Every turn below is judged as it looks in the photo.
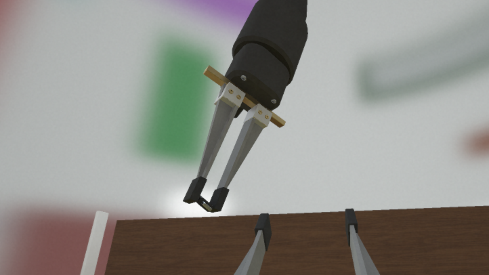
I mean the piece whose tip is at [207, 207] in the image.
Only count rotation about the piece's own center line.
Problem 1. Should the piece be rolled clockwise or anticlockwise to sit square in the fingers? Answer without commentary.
anticlockwise

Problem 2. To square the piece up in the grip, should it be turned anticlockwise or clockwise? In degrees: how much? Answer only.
17° anticlockwise
